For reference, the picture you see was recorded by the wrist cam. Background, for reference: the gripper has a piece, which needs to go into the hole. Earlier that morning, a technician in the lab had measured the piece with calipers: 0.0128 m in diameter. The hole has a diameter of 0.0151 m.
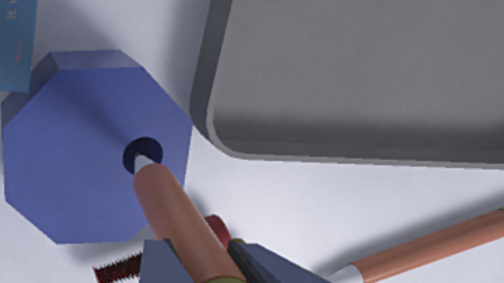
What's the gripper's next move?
Tilt the piece's back end 5.4° right and 3.0° toward the bottom of the picture, pivoting on its leading end. Move the piece 2.2 mm right and 1.0 mm toward the bottom of the picture. Then push it straight in.
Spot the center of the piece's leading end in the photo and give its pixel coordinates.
(137,154)
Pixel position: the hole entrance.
(142,156)
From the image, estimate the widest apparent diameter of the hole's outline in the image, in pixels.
43 px
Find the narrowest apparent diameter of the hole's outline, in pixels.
37 px
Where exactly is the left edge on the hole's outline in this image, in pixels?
(122,156)
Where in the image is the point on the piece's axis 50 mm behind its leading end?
(167,208)
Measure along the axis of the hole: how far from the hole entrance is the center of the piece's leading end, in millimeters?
0.2 mm
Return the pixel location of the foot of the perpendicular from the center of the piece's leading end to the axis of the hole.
(142,156)
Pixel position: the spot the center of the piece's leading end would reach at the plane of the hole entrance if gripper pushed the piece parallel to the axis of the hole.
(137,154)
